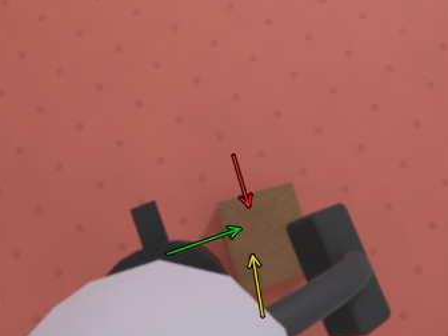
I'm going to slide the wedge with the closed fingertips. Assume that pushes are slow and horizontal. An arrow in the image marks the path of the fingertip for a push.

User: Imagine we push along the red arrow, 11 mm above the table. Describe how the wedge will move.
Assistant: It slides along with almost no turn.
